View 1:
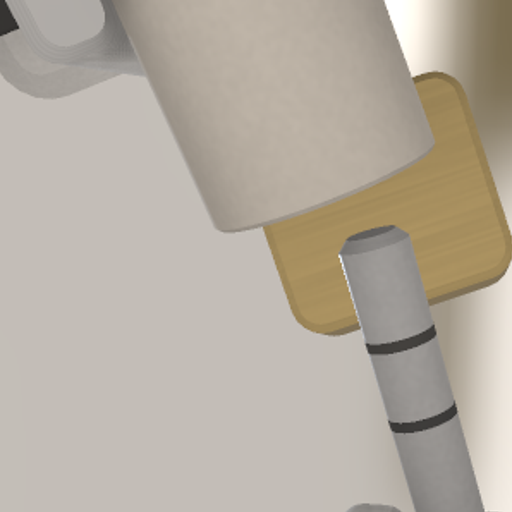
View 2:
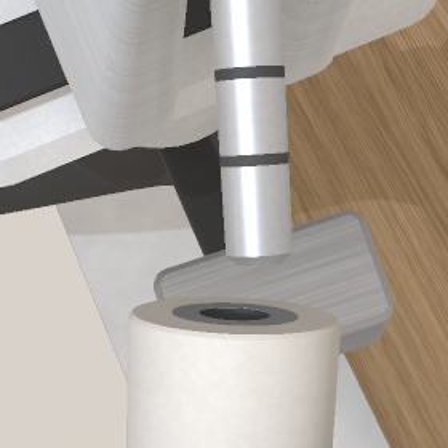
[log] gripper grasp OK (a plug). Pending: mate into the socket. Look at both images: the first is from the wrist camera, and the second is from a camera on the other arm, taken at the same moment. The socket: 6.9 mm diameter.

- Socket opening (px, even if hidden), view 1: (326,187)
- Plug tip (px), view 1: (370,233)
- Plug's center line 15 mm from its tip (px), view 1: (416,394)
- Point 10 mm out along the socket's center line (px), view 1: (369,294)
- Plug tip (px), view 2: (259,263)
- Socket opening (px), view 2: (234,314)
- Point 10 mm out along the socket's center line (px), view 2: (239,207)
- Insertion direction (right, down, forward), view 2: [-0.04, 0.95, 0.30]
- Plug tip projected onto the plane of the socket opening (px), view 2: (257,313)
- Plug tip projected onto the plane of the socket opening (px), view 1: (350,180)
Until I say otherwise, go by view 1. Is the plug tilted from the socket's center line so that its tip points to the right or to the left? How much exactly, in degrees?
5.9° right
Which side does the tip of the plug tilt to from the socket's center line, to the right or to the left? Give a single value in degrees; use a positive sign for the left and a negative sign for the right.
-5.9
